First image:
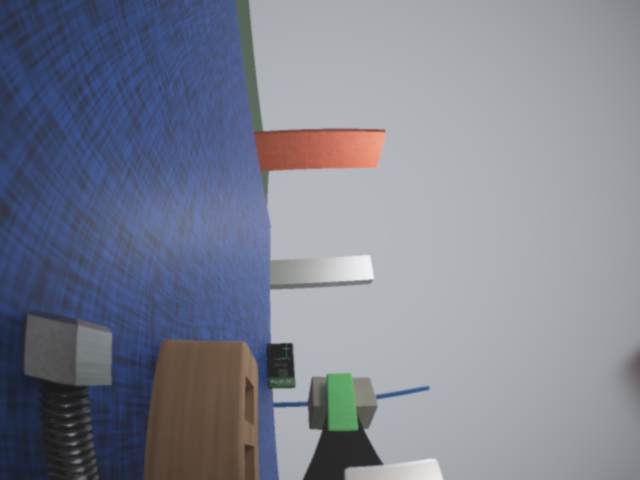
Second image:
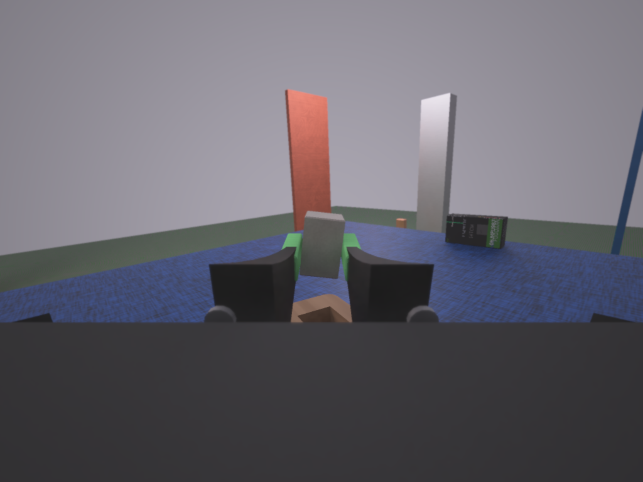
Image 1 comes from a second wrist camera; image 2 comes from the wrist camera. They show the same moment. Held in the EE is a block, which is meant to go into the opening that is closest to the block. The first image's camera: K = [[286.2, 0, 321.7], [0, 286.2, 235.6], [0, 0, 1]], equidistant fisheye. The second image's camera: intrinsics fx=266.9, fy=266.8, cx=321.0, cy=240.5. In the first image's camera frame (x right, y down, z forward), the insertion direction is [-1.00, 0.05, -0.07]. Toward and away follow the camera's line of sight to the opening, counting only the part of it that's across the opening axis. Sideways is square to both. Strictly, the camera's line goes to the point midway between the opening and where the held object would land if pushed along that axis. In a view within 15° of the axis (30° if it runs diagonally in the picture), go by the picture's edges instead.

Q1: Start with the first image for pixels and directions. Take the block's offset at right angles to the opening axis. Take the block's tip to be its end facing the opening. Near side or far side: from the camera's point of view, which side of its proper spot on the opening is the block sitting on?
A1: Near side

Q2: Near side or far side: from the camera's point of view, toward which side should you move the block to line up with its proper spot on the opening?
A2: Far side

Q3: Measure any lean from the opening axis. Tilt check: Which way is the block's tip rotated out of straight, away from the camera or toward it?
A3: The tip is rotated 6° toward the camera.

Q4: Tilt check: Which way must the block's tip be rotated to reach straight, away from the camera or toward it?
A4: The tip must be rotated 6° away from the camera.

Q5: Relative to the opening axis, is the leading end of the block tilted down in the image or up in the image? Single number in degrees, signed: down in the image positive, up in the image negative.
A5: -6

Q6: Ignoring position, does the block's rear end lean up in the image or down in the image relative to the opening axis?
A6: Down

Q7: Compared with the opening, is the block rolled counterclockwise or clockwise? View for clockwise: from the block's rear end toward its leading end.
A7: Clockwise

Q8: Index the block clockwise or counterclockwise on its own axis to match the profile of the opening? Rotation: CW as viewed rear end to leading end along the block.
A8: Counterclockwise

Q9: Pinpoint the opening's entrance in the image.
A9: (249, 401)

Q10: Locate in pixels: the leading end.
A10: (310, 403)

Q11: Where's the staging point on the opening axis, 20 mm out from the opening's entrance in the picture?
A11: (301, 401)

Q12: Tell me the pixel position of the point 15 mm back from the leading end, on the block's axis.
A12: (349, 403)

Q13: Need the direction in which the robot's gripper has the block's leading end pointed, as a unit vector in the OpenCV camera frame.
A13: [-0.99, -0.10, -0.10]

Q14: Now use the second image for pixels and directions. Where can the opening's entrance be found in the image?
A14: (322, 318)

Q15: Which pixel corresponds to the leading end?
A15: (318, 270)

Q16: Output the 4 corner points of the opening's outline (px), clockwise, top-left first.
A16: (297, 315), (330, 306), (349, 322), (313, 334)

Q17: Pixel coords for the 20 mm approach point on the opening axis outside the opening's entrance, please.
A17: (320, 276)

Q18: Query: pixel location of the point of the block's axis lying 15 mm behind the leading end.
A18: (322, 235)

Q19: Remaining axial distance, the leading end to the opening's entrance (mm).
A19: 23.3 mm

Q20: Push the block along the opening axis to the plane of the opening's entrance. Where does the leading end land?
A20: (321, 321)

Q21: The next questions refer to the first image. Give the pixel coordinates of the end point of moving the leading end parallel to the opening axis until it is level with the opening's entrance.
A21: (249, 404)
